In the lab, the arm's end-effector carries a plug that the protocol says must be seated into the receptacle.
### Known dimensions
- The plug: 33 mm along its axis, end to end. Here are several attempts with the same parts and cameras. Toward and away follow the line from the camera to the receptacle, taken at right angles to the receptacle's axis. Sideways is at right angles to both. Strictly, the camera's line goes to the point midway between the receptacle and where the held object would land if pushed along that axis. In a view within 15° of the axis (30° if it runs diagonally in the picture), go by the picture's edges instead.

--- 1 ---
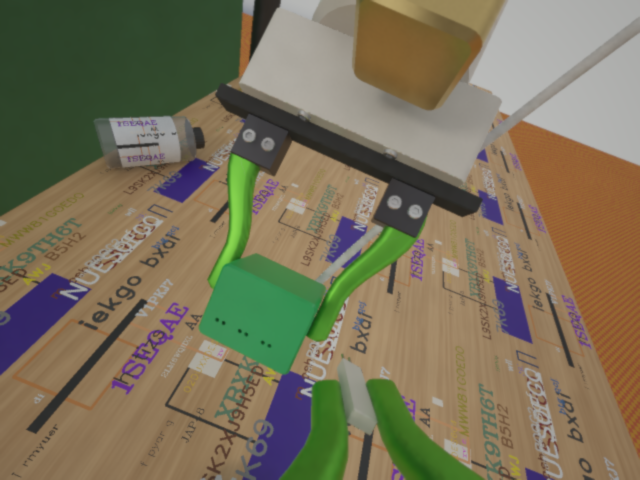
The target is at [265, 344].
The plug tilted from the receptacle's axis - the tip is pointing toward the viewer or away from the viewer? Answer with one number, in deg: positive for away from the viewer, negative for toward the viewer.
5.4

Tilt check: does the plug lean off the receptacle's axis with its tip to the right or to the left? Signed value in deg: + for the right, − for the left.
-7.4

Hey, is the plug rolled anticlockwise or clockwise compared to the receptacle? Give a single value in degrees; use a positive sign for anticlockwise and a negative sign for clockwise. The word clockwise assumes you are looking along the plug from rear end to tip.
-6.1

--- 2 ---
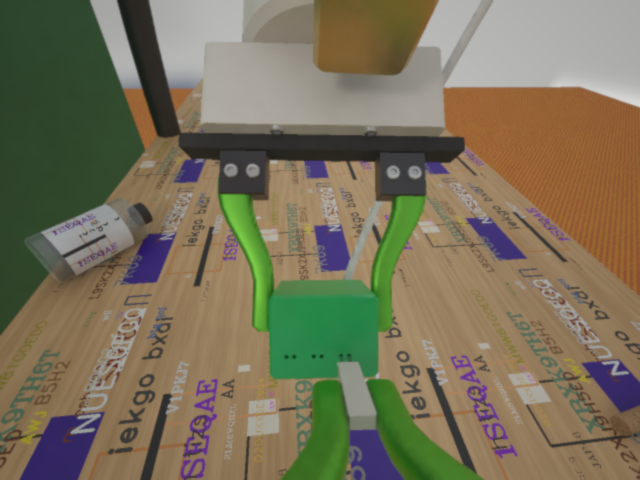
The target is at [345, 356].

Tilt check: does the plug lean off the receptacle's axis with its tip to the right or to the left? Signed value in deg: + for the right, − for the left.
-0.4

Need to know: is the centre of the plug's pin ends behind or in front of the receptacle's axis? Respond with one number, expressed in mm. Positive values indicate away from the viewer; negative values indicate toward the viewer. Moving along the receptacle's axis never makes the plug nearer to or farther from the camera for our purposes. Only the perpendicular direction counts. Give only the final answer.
0.0

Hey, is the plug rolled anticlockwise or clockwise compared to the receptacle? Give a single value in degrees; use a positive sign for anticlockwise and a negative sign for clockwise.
0.0

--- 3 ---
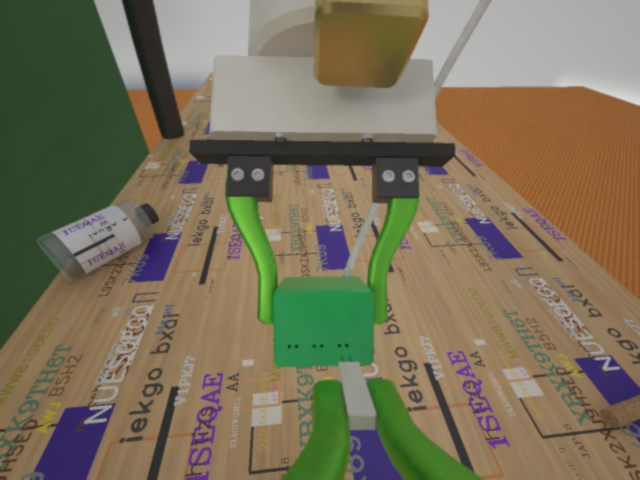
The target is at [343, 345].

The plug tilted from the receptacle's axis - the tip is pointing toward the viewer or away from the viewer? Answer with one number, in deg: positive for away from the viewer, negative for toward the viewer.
0.0

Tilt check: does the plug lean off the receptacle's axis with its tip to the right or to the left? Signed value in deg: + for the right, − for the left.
0.0

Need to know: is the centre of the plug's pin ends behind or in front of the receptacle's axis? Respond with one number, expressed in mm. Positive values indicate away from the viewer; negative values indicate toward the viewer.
0.0

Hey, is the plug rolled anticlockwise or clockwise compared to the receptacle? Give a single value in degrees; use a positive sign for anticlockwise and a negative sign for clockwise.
0.0

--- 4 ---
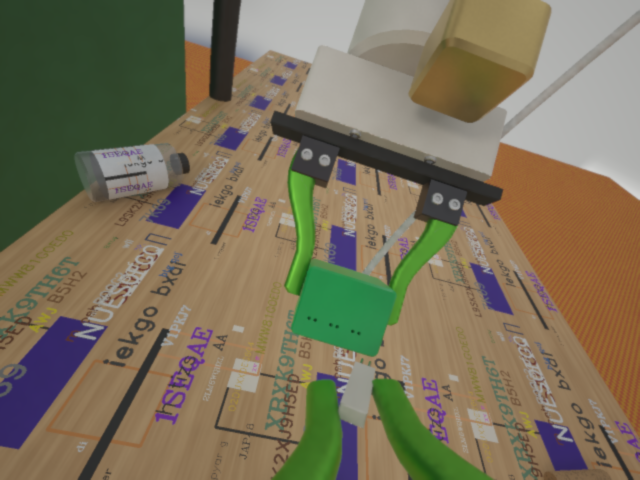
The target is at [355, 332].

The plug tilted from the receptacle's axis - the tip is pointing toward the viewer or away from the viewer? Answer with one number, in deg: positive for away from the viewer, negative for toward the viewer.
9.7

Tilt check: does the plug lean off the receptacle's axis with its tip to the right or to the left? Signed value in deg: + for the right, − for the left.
12.8

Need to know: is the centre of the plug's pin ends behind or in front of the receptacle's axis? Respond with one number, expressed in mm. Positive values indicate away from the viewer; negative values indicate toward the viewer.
2.3

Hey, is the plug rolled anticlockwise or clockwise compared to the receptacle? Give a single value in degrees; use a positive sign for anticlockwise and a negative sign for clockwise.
2.9

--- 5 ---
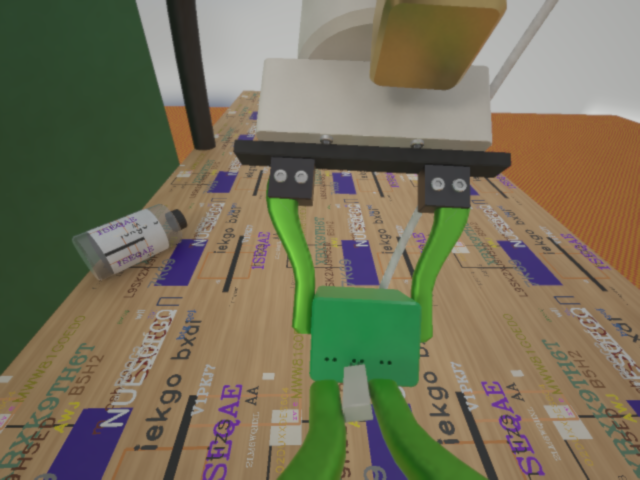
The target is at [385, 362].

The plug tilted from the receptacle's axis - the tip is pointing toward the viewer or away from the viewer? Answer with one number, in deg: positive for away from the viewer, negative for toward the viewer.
4.7

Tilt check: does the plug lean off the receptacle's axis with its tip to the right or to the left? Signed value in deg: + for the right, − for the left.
2.3

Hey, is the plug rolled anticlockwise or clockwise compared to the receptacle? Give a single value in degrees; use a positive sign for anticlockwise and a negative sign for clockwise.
12.4

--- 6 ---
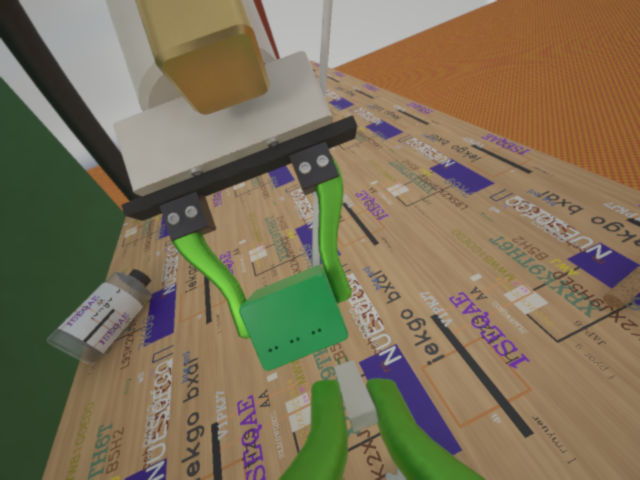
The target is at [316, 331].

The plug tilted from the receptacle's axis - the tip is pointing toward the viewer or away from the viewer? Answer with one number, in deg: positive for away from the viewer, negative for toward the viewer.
1.0

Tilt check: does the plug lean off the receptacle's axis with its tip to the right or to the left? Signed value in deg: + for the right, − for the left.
-3.3

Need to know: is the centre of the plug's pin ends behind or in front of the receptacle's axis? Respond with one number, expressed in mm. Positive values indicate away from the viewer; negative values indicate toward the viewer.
3.4

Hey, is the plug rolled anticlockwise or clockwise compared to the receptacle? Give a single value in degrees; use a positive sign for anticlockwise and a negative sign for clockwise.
-4.1
